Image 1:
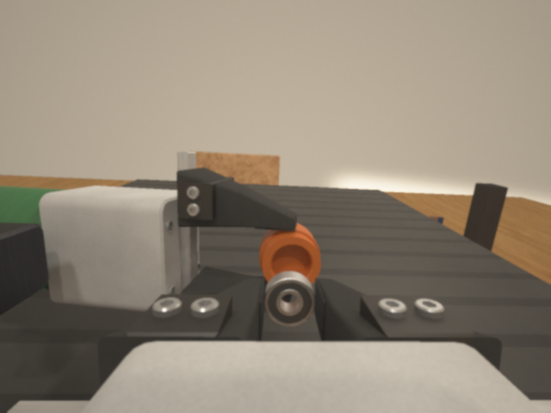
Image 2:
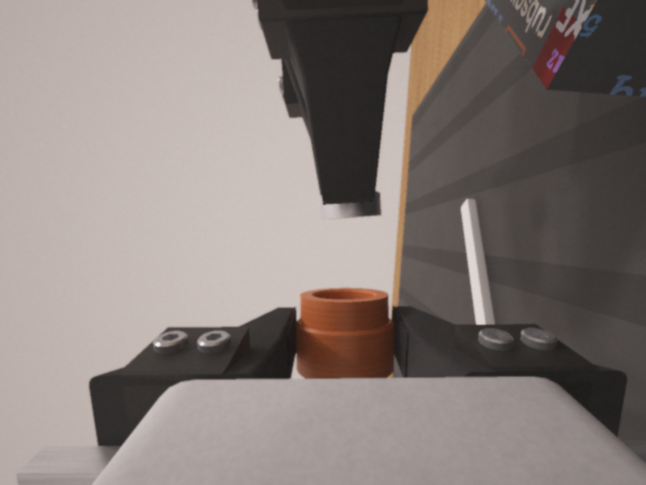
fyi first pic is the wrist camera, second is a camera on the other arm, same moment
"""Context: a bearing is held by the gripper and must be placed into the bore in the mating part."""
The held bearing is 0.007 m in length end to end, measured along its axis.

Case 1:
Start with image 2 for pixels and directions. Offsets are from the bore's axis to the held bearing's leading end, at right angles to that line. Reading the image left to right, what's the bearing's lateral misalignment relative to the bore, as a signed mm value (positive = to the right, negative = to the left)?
+2 mm
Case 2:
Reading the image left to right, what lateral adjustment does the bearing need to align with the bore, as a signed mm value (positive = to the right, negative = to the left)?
-2 mm
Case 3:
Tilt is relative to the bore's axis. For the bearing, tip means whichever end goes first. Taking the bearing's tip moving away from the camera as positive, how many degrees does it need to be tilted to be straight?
-3.4°
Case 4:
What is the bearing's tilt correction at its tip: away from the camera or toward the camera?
The tip needs 3.4° toward the camera.
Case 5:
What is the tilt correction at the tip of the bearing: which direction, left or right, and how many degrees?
Left, 3.0°
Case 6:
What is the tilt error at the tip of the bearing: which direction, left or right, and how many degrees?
Right, 3.0°
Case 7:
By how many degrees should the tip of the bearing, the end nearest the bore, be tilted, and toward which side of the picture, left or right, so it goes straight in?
3.0° to the left
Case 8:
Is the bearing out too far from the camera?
No
